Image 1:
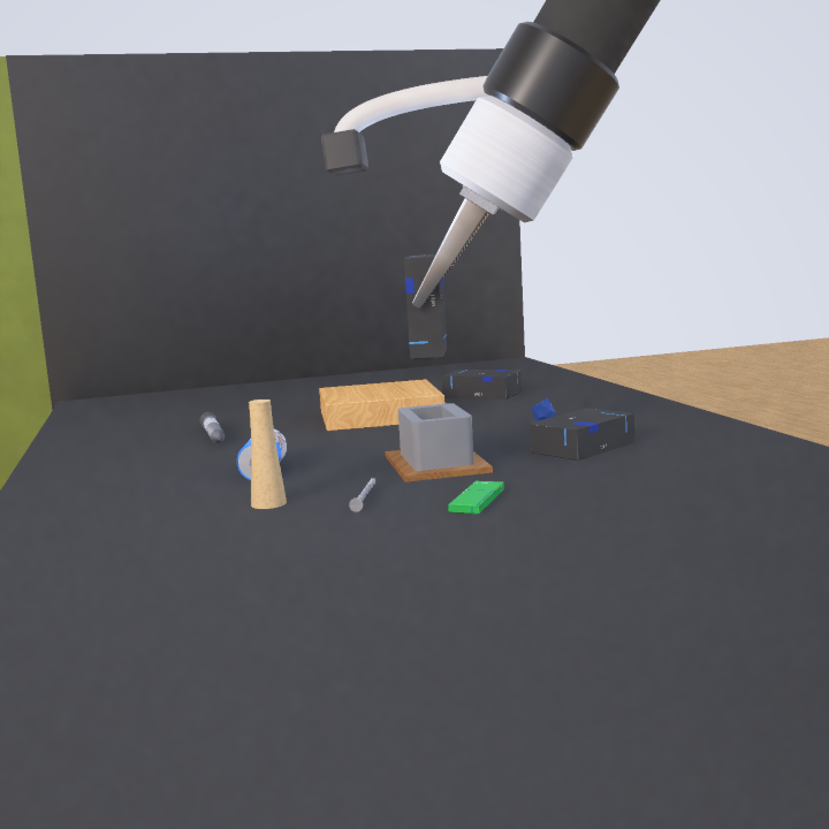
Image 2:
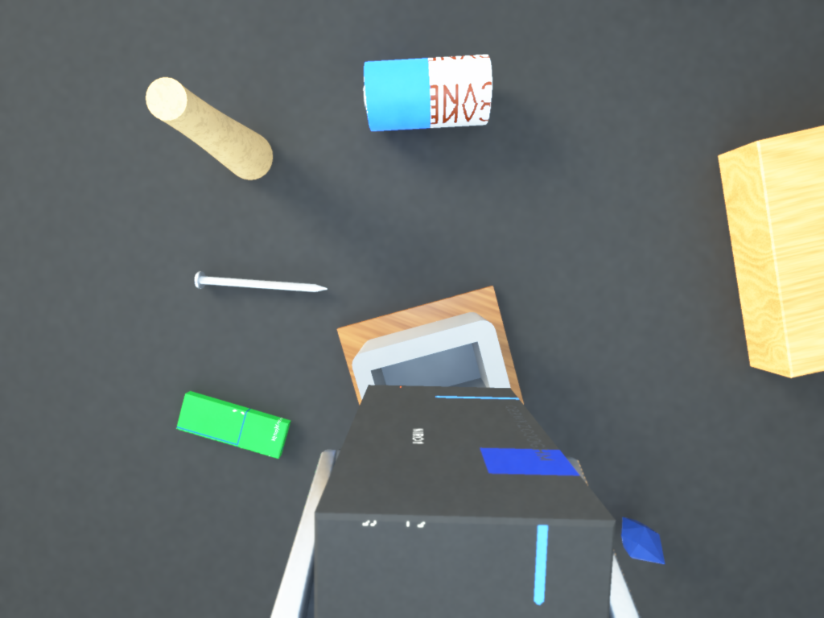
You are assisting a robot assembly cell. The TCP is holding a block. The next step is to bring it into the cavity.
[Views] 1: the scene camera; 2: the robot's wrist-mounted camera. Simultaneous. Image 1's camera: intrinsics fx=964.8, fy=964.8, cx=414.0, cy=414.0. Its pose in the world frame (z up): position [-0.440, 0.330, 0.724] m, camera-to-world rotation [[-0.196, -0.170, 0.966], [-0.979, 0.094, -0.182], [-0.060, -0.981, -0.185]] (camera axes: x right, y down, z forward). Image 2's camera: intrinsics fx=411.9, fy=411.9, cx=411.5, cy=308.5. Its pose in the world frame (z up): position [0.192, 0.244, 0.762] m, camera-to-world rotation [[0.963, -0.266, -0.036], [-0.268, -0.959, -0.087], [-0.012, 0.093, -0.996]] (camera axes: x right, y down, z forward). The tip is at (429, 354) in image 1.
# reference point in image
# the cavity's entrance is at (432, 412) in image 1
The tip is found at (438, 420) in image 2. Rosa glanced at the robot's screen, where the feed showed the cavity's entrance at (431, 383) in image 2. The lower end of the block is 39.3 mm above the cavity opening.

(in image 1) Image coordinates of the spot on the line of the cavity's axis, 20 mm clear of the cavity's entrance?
(430, 383)
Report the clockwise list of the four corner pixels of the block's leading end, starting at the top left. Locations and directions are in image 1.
(416, 351), (446, 350), (442, 357), (411, 359)
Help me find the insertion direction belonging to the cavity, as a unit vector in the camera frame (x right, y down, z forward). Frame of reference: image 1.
[0.06, 0.98, 0.18]
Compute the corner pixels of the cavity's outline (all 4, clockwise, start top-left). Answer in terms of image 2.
(370, 370), (477, 341), (492, 397), (386, 425)
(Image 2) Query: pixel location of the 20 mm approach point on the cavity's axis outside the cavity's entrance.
(433, 399)
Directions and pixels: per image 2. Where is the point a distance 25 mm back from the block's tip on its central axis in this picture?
(443, 459)
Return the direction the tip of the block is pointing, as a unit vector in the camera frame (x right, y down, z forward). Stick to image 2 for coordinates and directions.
[0.01, -0.09, 1.00]
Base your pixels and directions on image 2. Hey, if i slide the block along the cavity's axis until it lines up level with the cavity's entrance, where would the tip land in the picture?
(432, 384)
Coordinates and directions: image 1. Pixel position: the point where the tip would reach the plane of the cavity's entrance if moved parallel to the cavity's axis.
(432, 412)
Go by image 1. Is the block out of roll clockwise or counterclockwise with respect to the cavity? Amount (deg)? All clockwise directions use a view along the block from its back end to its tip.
17° clockwise
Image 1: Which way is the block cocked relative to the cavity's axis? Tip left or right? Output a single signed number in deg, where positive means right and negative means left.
0
